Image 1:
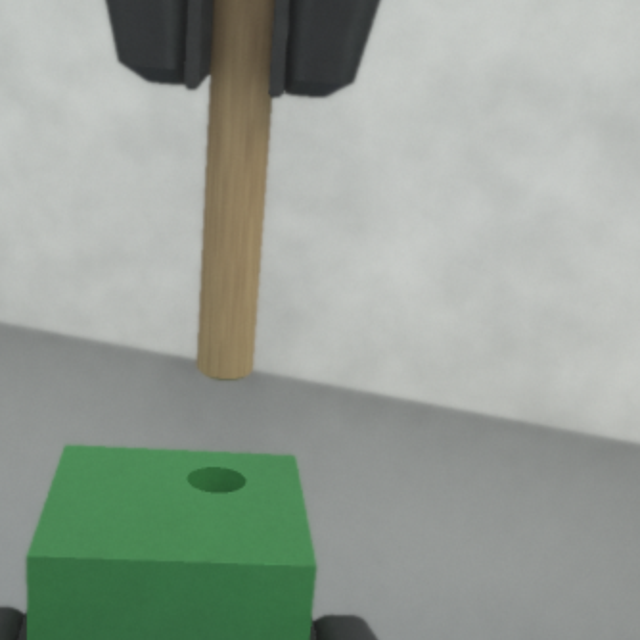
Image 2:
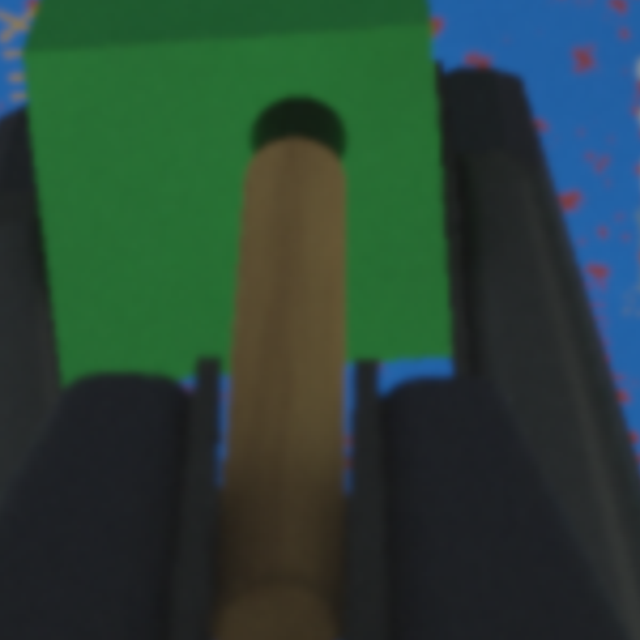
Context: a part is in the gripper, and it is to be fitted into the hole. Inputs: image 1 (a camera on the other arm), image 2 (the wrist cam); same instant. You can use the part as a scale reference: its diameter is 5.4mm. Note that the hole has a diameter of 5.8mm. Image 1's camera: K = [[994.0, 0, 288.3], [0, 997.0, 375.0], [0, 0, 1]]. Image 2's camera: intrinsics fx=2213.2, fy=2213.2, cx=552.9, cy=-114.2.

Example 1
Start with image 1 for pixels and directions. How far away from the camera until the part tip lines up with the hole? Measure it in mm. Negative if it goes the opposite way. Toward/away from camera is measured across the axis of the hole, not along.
-2.6

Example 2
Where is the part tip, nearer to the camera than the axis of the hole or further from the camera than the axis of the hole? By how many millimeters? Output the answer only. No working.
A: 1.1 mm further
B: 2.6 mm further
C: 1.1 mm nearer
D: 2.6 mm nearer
B
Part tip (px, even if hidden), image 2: [295, 178]
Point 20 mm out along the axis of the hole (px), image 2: [292, 309]
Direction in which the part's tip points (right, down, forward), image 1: [-0.08, 0.91, 0.42]
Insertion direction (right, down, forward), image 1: [-0.08, 0.94, 0.33]
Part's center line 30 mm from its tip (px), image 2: [281, 552]
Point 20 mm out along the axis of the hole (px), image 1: [229, 278]
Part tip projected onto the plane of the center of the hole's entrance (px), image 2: [298, 100]
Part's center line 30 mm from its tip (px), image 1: [244, 42]
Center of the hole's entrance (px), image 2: [298, 140]
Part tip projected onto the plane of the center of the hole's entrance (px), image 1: [218, 468]
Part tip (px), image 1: [224, 370]
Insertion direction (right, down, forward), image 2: [-0.09, -0.32, 0.94]
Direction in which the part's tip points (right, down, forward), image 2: [-0.09, -0.41, 0.91]
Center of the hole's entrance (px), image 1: [216, 479]

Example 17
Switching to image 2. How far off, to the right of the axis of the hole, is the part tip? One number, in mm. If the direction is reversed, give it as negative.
-0.1
